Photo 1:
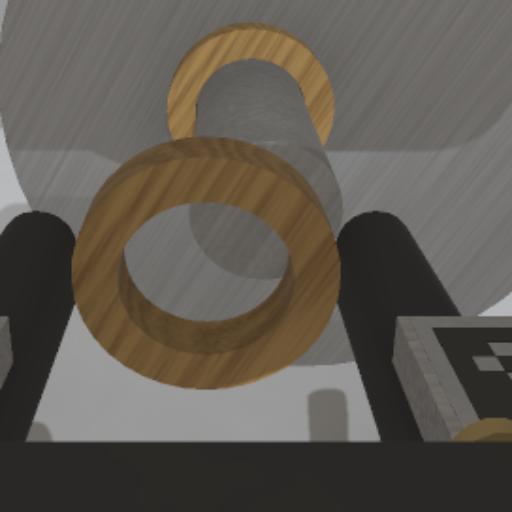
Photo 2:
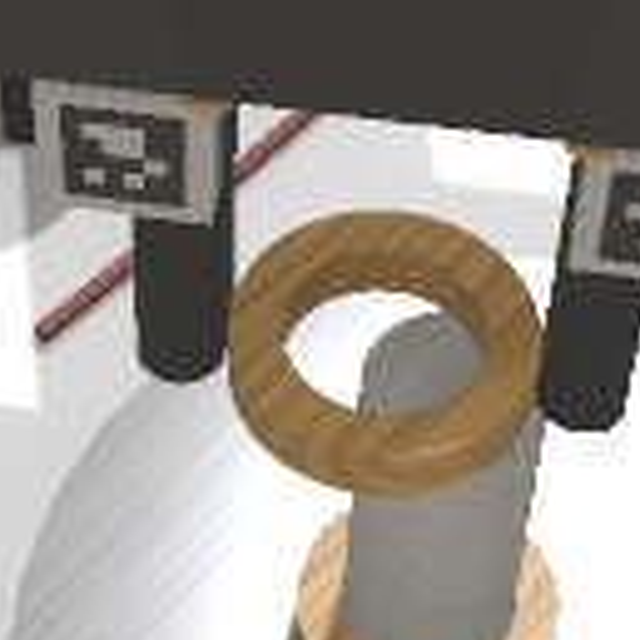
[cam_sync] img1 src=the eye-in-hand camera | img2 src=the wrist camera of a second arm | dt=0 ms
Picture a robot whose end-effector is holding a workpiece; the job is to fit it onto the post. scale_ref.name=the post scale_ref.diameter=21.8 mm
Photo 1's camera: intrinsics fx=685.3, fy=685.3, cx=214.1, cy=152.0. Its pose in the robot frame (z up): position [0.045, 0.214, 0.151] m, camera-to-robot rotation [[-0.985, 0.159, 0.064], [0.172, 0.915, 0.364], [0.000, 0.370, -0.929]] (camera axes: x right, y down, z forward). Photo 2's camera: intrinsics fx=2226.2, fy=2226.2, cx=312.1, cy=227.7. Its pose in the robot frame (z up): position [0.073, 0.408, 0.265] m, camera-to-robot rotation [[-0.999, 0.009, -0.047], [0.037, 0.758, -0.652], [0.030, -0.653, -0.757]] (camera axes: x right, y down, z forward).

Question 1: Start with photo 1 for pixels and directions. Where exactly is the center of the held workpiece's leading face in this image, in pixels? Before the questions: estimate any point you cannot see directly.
[206, 252]
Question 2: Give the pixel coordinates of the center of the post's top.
[265, 213]
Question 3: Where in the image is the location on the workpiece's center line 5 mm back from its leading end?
[206, 272]
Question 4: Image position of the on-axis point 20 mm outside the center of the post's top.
[278, 292]
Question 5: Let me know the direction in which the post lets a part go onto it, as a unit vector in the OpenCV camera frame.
[0.00, -0.37, 0.93]
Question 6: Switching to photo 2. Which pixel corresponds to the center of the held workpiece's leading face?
[381, 369]
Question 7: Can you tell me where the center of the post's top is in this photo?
[456, 386]
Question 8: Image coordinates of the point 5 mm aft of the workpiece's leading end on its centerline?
[384, 341]
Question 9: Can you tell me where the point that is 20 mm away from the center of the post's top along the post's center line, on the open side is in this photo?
[470, 272]
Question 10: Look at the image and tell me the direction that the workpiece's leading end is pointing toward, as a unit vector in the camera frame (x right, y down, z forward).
[-0.03, 0.65, 0.76]
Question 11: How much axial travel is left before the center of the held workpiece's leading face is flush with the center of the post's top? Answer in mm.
5.5 mm
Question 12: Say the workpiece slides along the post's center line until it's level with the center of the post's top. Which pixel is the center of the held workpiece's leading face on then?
[379, 399]
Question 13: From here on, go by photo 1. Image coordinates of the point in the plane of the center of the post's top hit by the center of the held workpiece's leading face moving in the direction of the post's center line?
[207, 233]
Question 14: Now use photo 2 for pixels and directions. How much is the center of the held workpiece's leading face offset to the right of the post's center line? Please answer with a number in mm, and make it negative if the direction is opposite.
-8.4
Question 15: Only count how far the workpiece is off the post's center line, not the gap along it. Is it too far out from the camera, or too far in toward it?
Too far in toward the camera, 3.1 mm.
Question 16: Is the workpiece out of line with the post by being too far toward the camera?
Yes
